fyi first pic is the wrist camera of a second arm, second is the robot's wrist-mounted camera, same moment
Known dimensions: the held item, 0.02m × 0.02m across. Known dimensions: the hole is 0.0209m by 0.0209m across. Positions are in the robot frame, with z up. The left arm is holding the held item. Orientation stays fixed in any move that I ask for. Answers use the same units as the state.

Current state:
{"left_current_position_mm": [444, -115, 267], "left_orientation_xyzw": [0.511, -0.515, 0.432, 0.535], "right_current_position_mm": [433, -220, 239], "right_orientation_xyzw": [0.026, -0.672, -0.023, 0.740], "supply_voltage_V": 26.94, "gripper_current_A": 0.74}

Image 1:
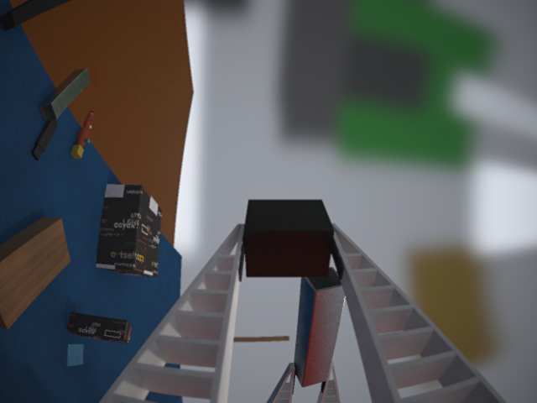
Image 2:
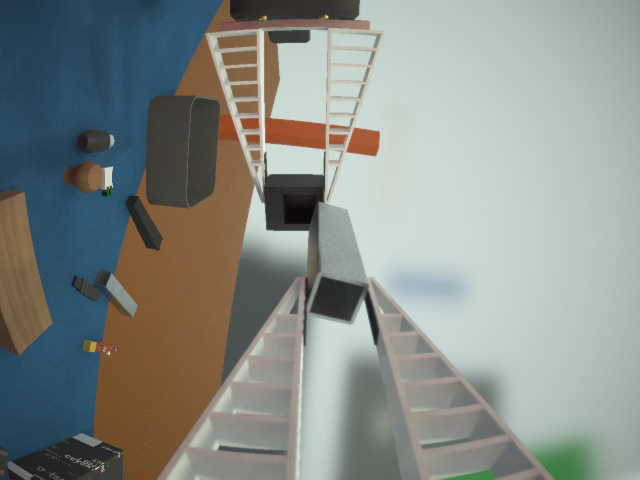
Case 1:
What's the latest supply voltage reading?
26.94 V
